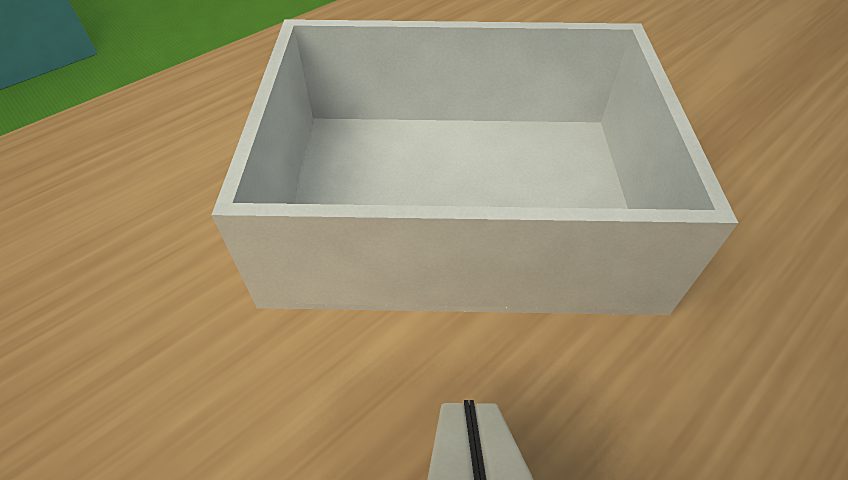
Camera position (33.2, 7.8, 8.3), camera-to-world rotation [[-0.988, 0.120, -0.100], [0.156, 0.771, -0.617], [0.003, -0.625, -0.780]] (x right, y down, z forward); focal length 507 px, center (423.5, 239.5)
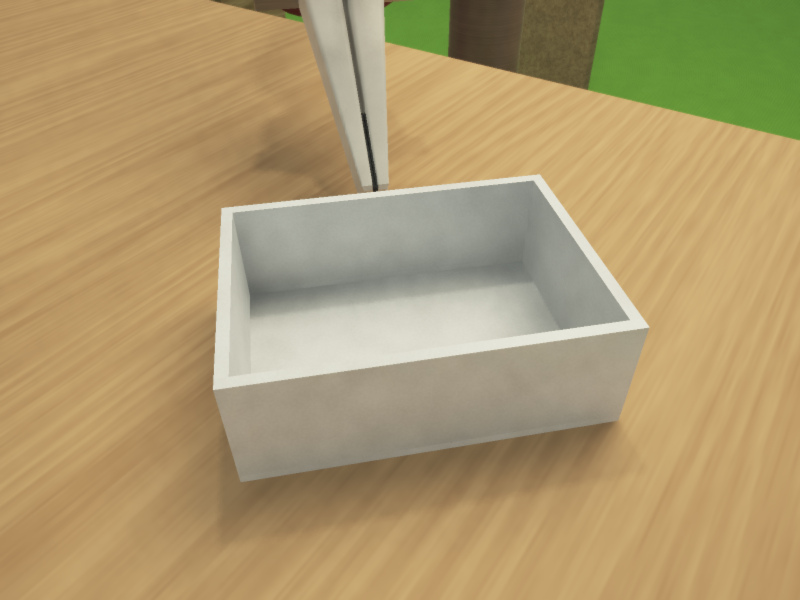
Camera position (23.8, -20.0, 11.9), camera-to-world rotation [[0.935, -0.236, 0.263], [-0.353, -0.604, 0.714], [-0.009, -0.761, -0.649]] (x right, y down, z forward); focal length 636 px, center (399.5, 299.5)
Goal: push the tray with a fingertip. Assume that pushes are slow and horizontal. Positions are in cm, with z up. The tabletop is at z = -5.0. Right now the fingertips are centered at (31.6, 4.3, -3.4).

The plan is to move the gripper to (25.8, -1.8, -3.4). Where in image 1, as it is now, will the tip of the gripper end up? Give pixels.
(606, 207)

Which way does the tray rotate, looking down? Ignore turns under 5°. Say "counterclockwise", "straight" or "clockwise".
counterclockwise

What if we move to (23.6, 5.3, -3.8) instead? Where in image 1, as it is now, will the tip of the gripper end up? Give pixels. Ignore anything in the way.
(805, 428)

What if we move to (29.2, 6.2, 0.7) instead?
(677, 446)
